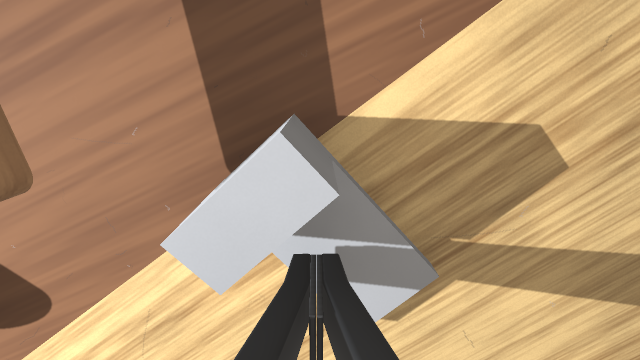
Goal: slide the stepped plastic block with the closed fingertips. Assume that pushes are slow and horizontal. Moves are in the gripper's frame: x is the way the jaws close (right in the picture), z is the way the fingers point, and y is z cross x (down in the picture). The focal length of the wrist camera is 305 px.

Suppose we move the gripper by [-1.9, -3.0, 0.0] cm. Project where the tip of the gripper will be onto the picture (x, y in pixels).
[264, 203]

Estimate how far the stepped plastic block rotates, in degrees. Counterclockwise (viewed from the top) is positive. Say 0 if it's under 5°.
-24

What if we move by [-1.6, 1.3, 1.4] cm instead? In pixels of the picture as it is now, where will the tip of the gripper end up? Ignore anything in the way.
[281, 279]

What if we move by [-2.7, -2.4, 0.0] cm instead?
[245, 218]

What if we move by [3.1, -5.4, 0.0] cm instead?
[404, 138]
